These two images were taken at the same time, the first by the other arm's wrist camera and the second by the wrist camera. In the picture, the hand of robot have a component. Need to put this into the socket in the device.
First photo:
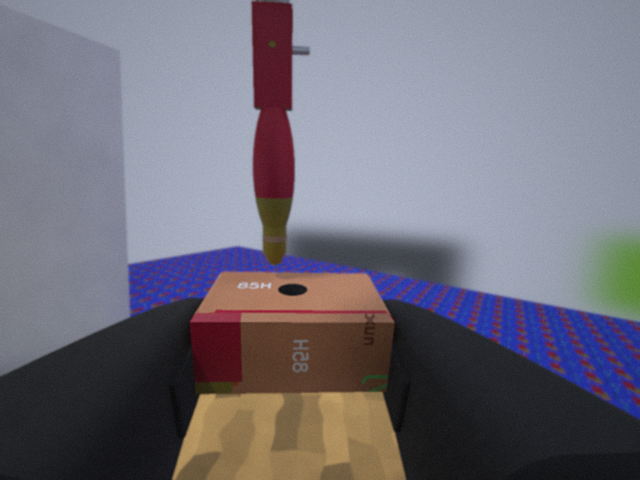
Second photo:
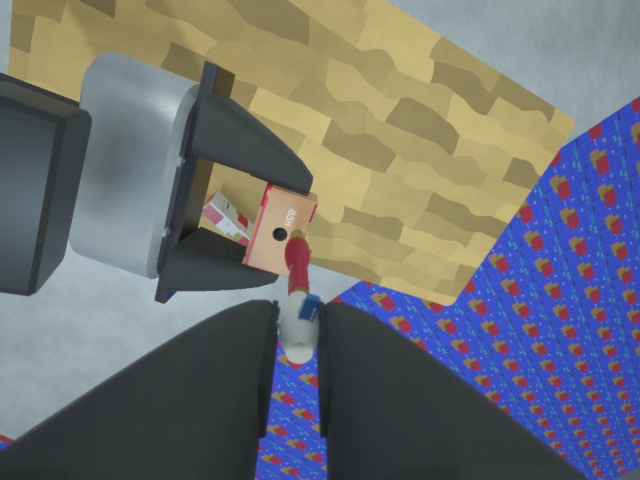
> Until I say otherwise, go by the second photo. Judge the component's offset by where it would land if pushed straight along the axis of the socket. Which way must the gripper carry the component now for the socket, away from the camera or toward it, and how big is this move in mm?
Away from the camera, 3.2 mm.

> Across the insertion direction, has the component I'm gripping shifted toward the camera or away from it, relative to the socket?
It has shifted toward the camera.

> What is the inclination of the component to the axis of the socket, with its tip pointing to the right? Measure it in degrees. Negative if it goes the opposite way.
-1
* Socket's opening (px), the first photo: (292, 289)
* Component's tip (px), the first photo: (274, 263)
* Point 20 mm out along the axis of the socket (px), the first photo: (294, 204)
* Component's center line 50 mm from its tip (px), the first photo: (272, 35)
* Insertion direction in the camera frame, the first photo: [-0.04, 0.96, 0.27]
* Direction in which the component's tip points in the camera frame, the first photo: [-0.03, 0.97, 0.25]
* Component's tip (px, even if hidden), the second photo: (296, 233)
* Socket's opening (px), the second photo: (279, 234)
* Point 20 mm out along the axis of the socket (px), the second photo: (276, 252)
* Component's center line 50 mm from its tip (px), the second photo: (298, 290)
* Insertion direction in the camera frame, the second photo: [-0.05, -0.37, 0.93]
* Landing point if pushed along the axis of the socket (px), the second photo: (297, 229)
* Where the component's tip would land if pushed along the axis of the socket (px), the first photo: (274, 277)

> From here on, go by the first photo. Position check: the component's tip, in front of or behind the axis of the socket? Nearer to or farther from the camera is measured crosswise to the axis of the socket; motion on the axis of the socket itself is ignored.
Behind

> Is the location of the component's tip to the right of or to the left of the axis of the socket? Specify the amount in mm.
Left, 4.3 mm

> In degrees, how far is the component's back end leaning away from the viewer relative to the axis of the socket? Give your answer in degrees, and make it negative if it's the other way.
1
